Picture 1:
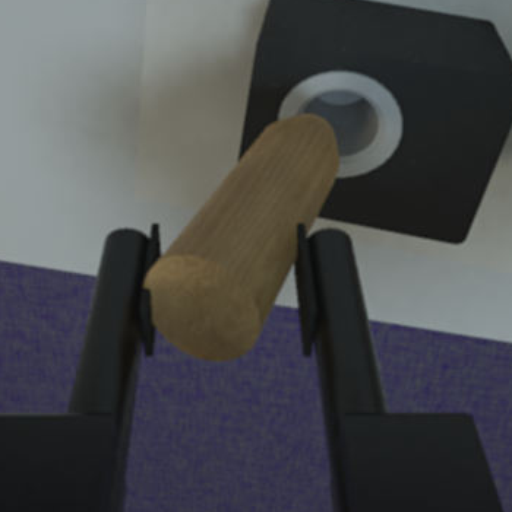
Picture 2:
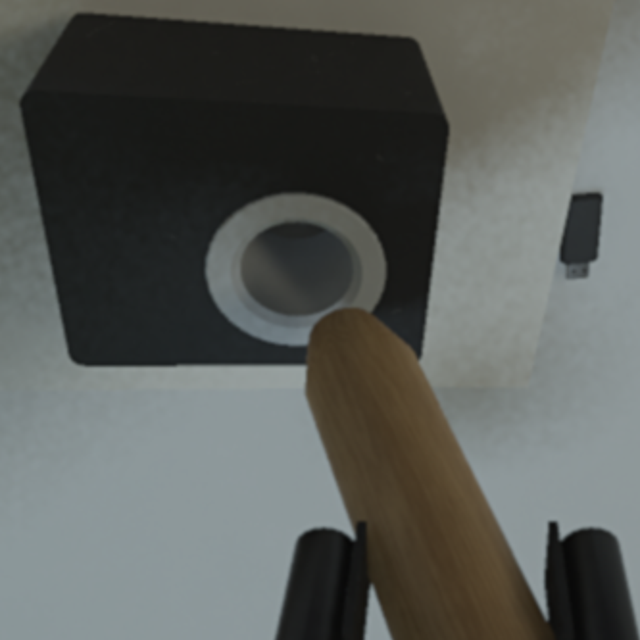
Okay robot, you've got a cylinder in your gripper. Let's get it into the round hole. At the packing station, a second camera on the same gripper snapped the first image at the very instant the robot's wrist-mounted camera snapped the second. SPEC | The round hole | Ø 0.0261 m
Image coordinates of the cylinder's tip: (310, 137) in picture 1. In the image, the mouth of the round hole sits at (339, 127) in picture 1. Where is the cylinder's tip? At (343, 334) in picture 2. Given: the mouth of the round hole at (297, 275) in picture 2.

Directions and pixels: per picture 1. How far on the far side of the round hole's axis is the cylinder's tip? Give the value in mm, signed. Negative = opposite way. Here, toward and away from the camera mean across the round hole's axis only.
-5.9
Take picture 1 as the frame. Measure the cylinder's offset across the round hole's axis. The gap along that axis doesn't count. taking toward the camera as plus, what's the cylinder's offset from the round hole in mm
+5.9 mm
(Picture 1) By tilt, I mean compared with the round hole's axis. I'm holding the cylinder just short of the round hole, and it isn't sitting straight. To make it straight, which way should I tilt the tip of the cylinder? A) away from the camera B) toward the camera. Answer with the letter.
B
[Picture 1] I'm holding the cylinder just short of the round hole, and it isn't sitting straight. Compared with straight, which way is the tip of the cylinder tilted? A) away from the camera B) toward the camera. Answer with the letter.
A
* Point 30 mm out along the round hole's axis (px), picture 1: (338, 179)
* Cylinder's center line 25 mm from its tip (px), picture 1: (287, 172)
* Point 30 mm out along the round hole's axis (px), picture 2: (299, 354)
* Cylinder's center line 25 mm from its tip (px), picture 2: (376, 414)
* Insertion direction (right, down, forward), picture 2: [-0.16, -0.62, 0.77]
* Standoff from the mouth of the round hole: 16.9 mm
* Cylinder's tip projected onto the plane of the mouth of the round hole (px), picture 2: (339, 292)
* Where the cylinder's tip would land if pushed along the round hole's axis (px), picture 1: (312, 110)
